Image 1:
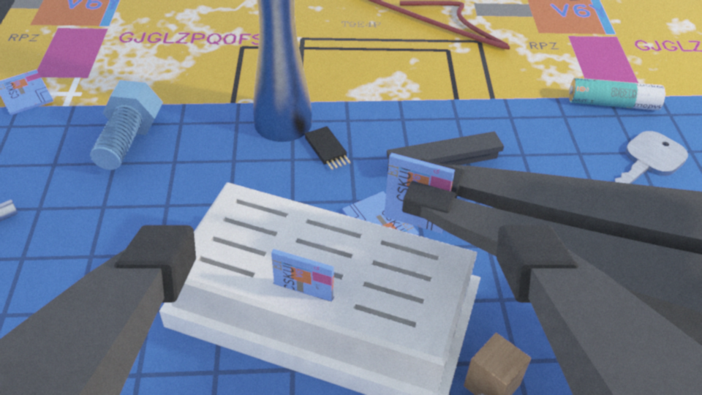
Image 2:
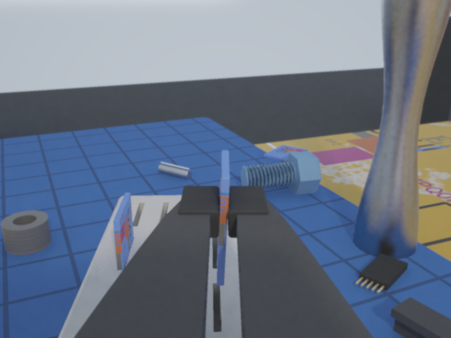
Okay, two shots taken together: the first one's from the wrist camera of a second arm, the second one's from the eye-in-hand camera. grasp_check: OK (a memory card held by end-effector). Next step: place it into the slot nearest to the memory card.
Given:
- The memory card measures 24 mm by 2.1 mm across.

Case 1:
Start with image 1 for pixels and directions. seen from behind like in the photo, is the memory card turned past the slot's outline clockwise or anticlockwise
clockwise

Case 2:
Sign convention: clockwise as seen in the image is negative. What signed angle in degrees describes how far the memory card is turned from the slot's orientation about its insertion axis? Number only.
-1.7

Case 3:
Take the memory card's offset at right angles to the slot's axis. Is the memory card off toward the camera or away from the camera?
away from the camera

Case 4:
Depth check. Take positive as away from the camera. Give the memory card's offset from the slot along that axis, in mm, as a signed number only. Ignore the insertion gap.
+1.1

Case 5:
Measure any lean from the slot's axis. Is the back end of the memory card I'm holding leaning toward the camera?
No.

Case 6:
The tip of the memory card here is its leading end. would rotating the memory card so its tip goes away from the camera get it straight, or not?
yes
